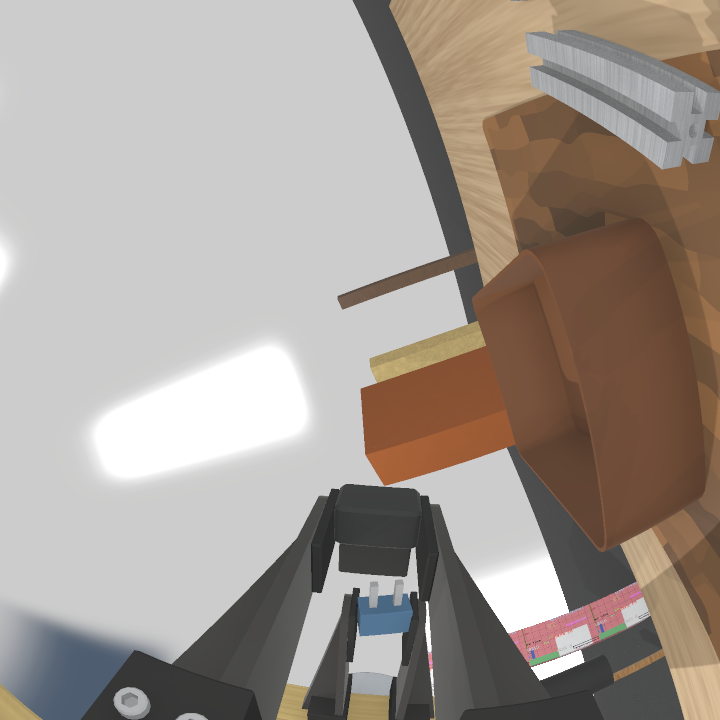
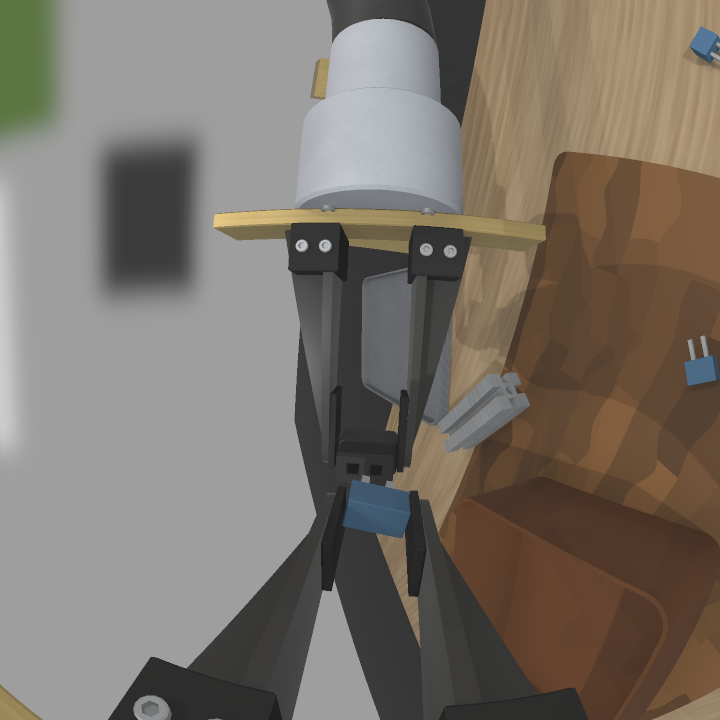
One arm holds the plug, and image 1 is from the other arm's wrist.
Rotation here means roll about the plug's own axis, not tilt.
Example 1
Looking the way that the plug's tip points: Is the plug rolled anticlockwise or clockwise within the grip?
clockwise
